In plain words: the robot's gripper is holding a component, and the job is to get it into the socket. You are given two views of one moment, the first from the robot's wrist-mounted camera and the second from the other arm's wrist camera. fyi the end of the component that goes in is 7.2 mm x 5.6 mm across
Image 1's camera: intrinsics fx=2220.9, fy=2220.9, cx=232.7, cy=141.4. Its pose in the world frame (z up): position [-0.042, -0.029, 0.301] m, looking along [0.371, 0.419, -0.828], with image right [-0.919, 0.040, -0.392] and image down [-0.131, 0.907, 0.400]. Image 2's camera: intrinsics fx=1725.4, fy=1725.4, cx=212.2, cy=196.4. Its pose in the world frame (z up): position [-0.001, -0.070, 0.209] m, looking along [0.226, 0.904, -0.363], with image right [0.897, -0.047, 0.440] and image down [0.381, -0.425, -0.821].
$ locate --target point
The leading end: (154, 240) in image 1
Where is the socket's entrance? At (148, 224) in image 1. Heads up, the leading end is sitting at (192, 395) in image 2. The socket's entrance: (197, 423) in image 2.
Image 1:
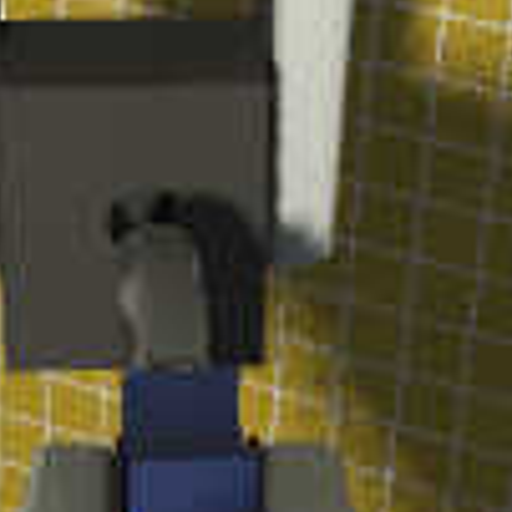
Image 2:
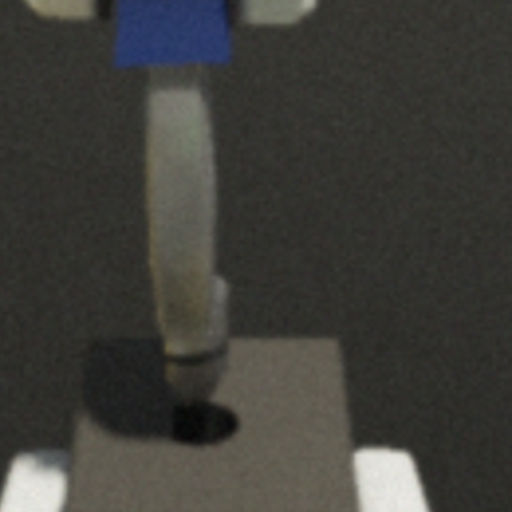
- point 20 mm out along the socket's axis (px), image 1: (152, 328)
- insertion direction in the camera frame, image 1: [-0.05, -0.42, 0.91]
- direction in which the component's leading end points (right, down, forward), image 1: [-0.09, -0.42, 0.90]
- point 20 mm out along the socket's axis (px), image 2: (196, 229)
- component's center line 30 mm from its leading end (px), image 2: (177, 91)
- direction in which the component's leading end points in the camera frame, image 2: [0.04, 0.91, 0.42]
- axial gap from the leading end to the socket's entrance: 3 mm
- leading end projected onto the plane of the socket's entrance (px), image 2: (192, 421)
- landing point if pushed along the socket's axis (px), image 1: (153, 226)
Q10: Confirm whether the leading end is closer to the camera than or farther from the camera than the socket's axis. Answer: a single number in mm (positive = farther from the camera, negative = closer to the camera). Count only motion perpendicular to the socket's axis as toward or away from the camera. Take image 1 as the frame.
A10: 0
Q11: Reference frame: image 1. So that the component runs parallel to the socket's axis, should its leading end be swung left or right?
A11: right
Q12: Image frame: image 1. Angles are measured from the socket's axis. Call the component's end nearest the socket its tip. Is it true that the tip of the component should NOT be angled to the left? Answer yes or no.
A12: yes
